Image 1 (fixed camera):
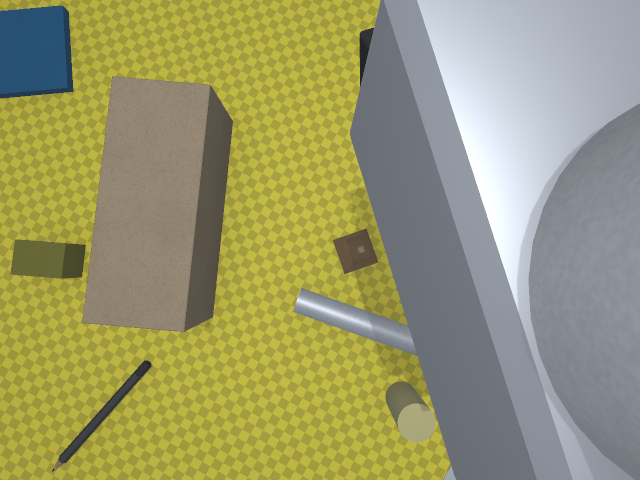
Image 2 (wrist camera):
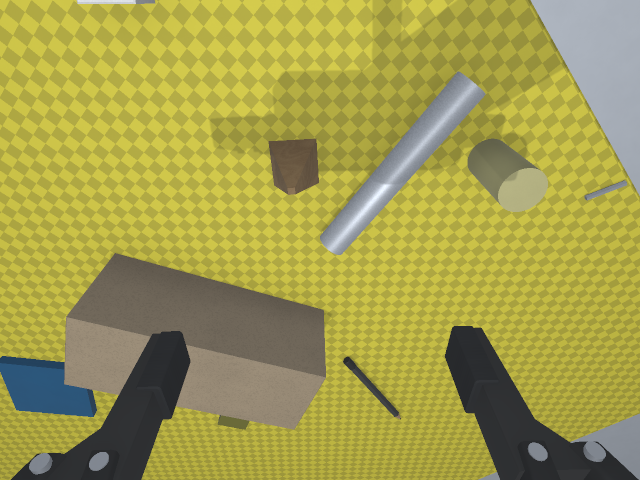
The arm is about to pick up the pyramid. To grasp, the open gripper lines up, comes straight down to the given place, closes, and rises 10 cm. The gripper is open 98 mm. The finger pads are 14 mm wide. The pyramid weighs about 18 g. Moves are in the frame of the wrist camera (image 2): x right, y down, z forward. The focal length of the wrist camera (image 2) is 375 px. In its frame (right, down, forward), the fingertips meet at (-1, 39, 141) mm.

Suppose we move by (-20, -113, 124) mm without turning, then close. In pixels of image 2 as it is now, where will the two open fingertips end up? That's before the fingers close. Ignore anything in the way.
(220, 135) and (359, 133)

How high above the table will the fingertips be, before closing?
31 mm

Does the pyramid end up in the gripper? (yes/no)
no

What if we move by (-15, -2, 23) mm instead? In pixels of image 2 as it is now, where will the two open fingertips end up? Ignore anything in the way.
(172, 327) and (396, 322)

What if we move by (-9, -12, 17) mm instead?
(180, 306) and (412, 302)
